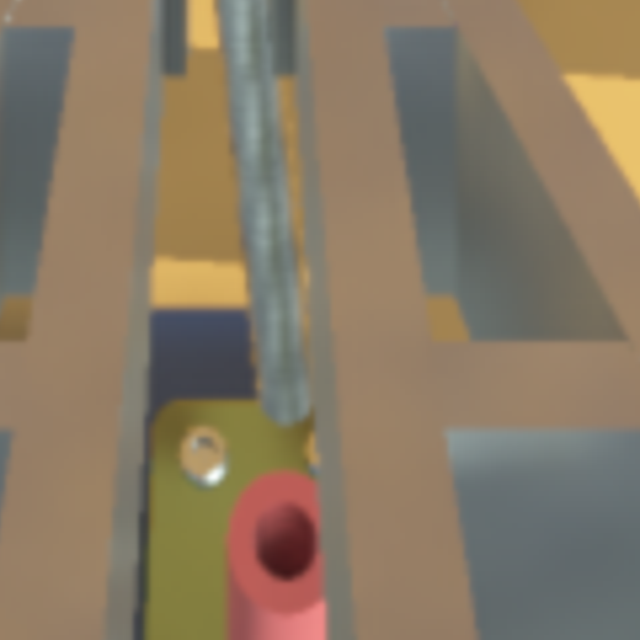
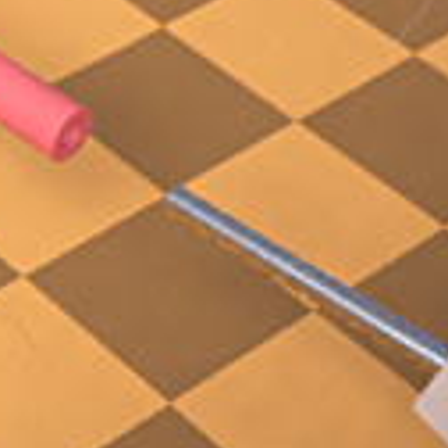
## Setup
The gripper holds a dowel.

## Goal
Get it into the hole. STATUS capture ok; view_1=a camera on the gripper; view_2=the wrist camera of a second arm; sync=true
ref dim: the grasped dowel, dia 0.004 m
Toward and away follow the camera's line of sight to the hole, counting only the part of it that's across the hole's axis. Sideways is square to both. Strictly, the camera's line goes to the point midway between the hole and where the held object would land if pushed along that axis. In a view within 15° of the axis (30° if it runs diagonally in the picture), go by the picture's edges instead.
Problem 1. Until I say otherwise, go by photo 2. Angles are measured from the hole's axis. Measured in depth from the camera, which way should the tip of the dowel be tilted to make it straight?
Away from the camera
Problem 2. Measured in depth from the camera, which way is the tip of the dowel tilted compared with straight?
Toward the camera
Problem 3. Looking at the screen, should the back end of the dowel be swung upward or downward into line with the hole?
downward
